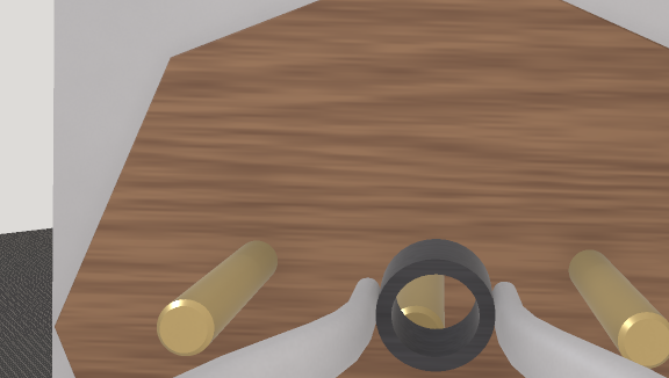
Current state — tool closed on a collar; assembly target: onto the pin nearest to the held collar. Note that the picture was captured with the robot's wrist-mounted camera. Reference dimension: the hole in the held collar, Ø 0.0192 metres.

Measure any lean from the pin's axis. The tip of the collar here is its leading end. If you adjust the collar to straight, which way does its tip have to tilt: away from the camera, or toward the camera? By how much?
Away from the camera, 7 degrees
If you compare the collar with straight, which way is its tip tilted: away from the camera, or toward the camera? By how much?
Toward the camera, 7 degrees
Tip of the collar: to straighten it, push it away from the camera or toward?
Away
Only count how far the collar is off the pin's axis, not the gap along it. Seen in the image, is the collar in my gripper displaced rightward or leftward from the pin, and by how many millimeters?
Rightward, 4 mm
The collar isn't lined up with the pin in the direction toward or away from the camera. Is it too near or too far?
Too near
